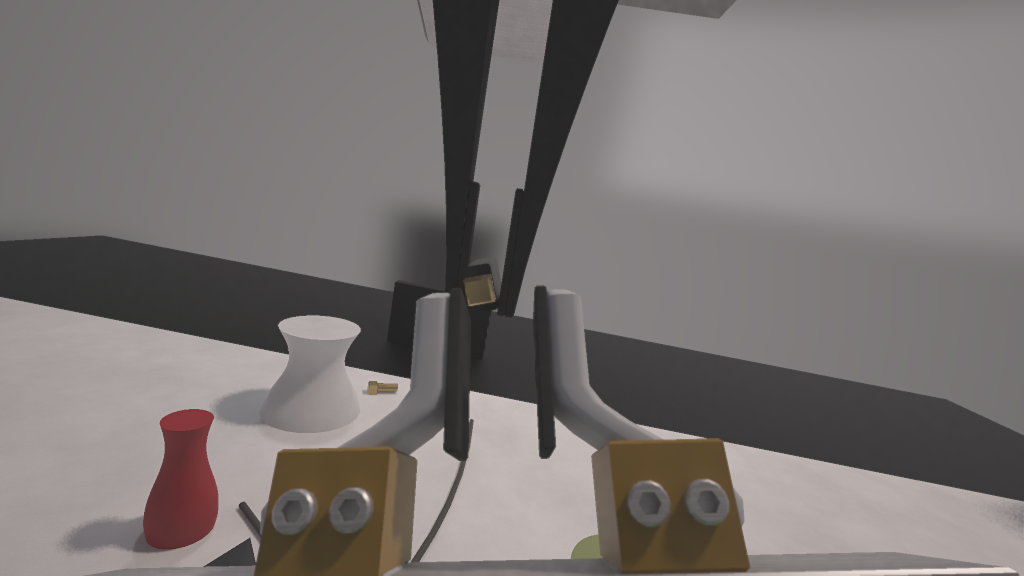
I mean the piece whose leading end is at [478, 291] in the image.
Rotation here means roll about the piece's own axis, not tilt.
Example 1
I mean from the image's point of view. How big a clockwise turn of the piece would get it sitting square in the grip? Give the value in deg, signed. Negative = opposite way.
+19

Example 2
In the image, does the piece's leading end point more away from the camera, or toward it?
Toward
